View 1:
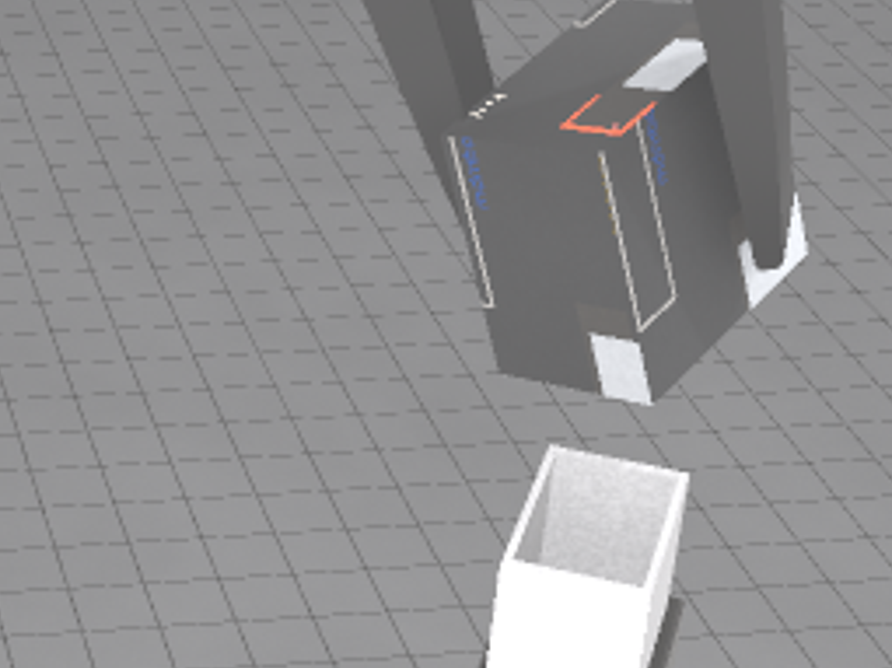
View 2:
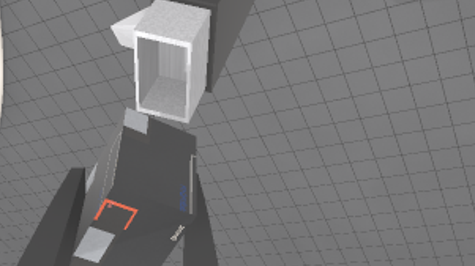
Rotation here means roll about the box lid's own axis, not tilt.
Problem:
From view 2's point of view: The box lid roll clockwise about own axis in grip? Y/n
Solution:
Yes

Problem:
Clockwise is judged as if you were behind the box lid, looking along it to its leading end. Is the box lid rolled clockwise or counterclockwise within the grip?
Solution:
Clockwise
